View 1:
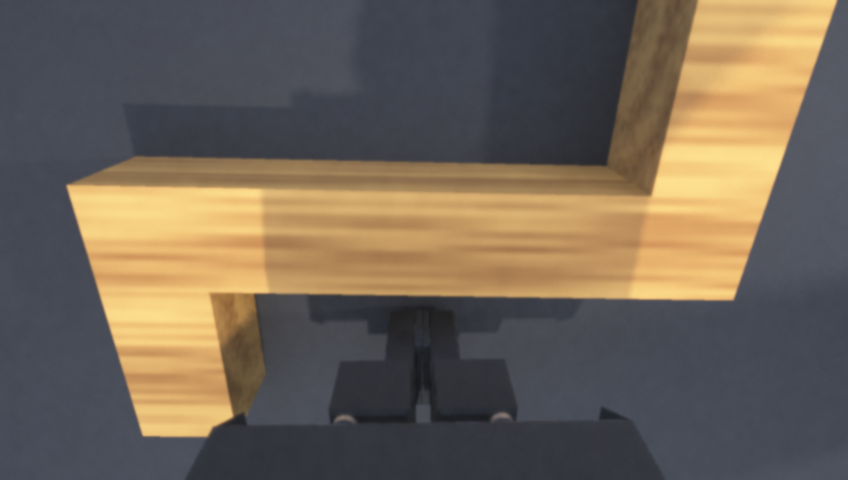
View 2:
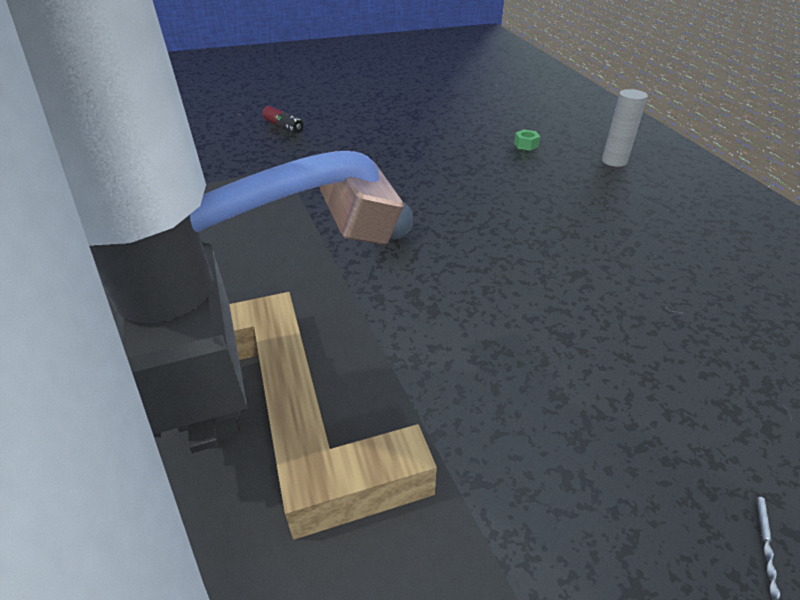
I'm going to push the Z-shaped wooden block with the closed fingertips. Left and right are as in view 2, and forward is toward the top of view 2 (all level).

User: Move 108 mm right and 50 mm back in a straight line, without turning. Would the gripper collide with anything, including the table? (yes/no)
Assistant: yes
